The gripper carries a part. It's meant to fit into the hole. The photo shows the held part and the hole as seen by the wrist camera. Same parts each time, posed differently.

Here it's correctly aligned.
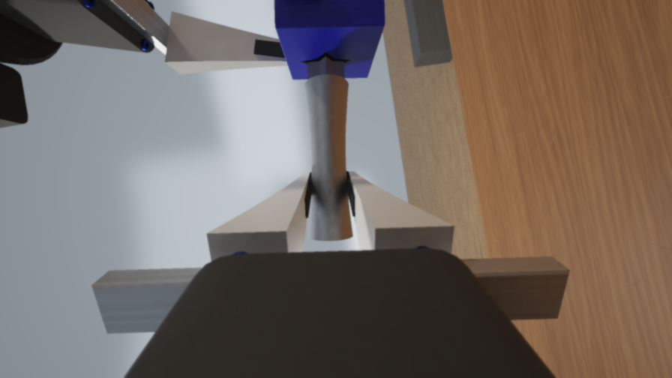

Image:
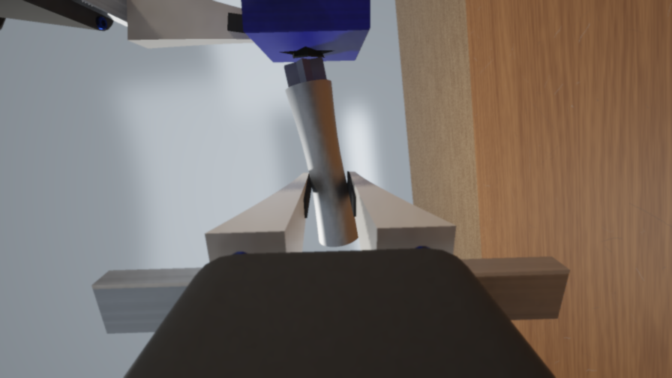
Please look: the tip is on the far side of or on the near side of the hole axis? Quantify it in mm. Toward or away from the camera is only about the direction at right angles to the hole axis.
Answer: Far side, 3.5 mm
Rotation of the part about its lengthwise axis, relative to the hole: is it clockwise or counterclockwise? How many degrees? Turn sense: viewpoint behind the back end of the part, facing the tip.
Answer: 0 deg
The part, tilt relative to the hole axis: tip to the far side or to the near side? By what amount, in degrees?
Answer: Far side, 2 deg

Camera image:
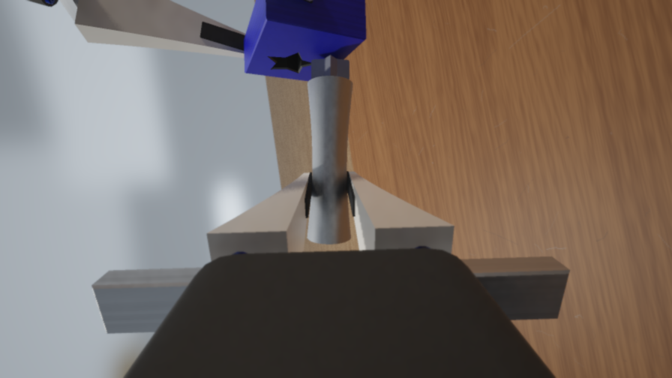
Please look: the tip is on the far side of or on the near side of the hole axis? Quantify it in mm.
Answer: Near side, 5.3 mm
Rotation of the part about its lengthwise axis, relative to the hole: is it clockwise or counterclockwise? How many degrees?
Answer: Counterclockwise, 24 deg
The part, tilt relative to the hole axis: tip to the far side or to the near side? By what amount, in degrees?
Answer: Near side, 5 deg

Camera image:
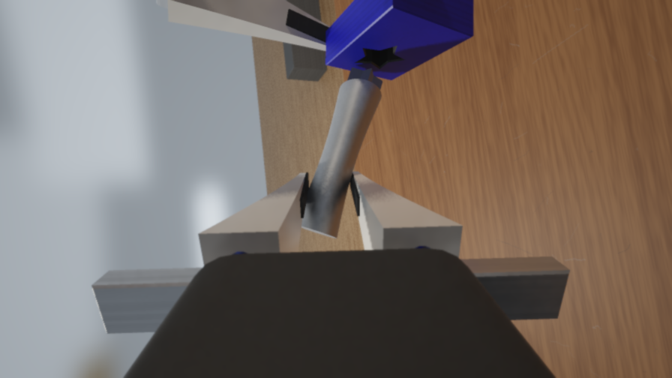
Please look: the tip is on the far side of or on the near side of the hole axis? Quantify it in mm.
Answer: Far side, 11.5 mm
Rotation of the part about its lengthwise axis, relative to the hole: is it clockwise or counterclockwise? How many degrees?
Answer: Counterclockwise, 15 deg
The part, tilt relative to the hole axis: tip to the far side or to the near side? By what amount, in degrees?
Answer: Far side, 11 deg

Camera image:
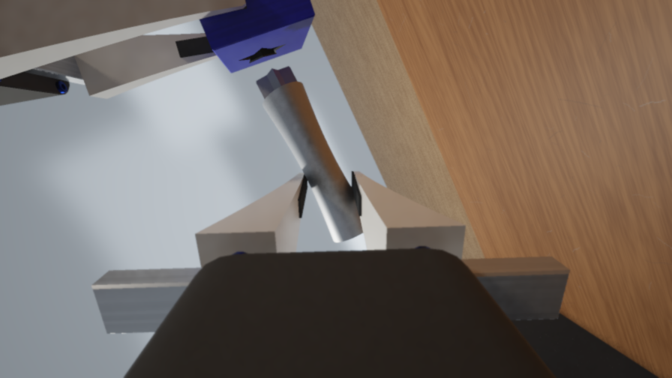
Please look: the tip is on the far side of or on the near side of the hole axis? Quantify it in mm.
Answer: Near side, 6.8 mm
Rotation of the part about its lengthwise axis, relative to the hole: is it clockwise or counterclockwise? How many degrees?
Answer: Clockwise, 3 deg
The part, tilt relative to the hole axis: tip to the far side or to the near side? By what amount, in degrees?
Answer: Far side, 12 deg

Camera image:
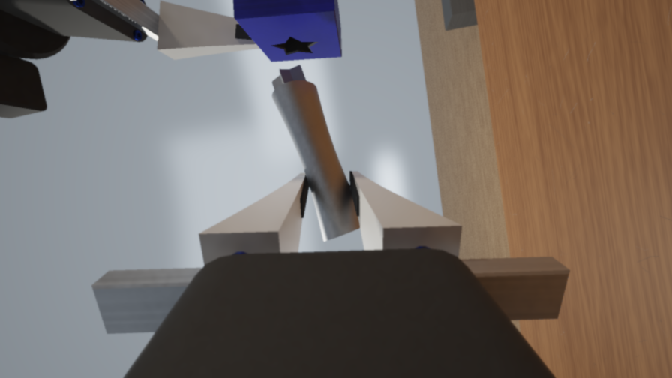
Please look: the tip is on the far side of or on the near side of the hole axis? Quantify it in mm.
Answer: Near side, 4.1 mm
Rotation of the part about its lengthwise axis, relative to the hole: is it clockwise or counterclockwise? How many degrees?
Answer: Counterclockwise, 16 deg
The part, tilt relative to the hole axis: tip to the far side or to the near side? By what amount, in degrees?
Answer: Far side, 12 deg

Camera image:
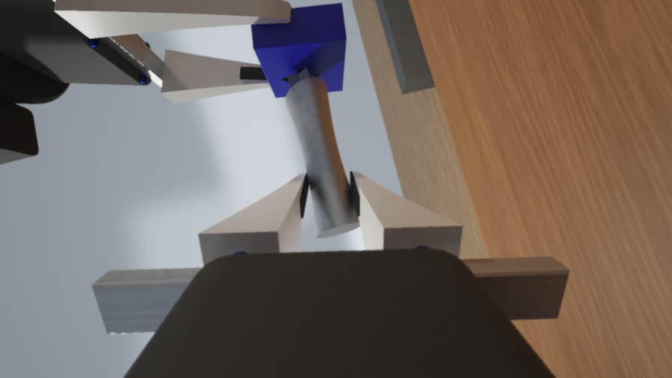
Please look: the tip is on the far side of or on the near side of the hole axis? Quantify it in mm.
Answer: Near side, 4.6 mm
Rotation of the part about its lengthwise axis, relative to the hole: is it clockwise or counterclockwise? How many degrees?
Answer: Clockwise, 22 deg
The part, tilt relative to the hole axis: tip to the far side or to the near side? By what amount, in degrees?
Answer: Far side, 9 deg

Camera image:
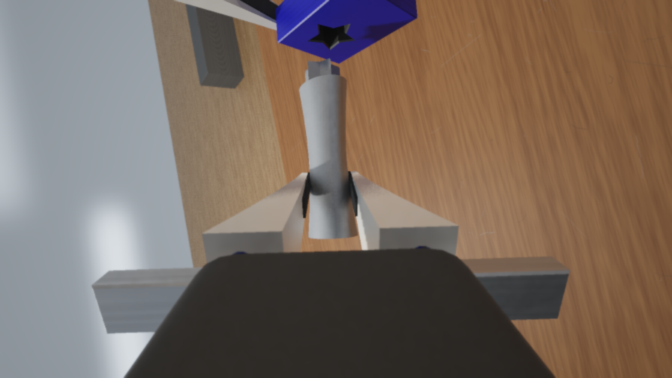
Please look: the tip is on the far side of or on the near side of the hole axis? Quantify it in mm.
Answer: Far side, 1.9 mm
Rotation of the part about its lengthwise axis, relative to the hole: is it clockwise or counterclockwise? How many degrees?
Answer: Counterclockwise, 12 deg
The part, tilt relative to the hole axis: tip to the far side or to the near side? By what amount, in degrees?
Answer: 0 deg
